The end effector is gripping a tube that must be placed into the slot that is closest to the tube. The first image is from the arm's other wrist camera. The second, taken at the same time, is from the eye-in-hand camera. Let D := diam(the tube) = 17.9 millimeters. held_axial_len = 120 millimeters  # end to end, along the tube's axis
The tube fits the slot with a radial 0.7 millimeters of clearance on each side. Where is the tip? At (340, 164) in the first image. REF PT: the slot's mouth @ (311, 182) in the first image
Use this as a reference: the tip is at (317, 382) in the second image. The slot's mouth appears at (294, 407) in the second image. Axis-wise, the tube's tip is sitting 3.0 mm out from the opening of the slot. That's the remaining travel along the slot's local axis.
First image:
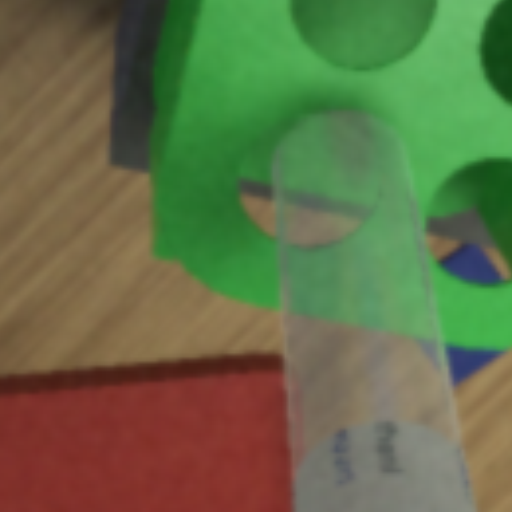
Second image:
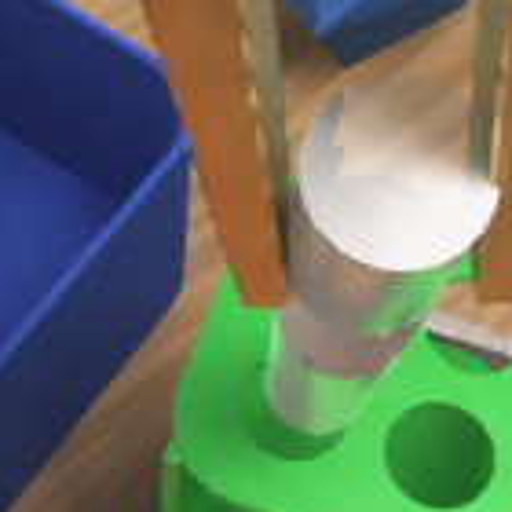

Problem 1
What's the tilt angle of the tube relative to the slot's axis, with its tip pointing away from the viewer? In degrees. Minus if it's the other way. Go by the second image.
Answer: 14.4
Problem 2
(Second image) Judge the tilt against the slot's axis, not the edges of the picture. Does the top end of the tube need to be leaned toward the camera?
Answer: No
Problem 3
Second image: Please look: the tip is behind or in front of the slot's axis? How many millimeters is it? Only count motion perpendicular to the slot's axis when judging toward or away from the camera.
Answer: behind, 4 mm
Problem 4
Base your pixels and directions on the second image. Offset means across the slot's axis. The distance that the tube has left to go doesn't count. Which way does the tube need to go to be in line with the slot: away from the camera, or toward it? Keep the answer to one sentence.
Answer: It needs to go toward the camera.
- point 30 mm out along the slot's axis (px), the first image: (336, 269)
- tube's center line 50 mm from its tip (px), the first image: (373, 421)
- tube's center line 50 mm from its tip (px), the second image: (340, 325)
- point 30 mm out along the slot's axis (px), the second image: (313, 332)
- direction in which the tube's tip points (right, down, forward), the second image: [-0.10, 0.22, 0.97]
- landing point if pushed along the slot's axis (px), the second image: (316, 389)
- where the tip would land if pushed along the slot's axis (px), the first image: (337, 156)
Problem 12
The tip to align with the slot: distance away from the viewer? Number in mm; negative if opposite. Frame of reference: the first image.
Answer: 2
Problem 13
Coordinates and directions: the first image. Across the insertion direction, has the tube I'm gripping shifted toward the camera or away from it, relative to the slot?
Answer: It has shifted toward the camera.
